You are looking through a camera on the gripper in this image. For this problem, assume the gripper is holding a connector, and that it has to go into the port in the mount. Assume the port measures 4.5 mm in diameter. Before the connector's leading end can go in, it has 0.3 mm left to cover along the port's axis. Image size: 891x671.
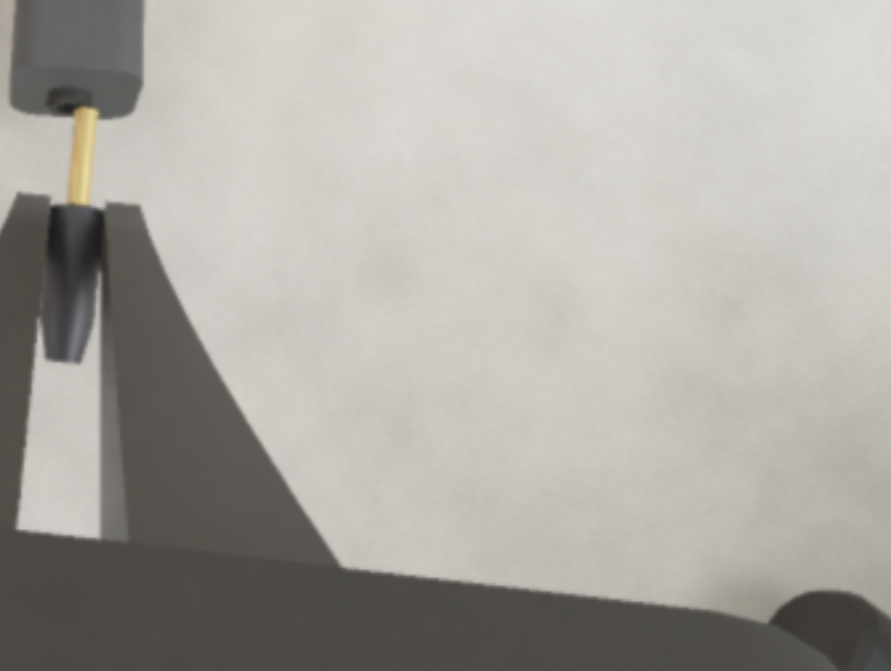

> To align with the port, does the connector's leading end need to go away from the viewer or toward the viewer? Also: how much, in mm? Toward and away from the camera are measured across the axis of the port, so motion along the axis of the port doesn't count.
away, 1.3 mm

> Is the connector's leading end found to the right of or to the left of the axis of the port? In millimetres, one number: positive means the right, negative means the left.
3.2

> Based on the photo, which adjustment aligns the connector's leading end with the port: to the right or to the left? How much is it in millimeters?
left, 3.2 mm

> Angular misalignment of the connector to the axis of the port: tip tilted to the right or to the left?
right

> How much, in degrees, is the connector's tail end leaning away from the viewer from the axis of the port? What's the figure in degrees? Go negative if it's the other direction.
6

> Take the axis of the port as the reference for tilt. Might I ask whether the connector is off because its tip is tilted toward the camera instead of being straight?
Yes

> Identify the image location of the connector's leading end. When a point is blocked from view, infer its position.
(86, 108)

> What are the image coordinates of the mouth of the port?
(68, 108)

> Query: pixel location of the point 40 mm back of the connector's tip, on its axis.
(65, 339)

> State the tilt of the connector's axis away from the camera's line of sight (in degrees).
74 degrees

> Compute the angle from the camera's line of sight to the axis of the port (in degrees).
69 degrees

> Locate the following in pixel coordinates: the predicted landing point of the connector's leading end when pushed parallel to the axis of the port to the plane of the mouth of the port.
(86, 106)

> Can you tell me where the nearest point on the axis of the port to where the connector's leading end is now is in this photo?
(68, 110)
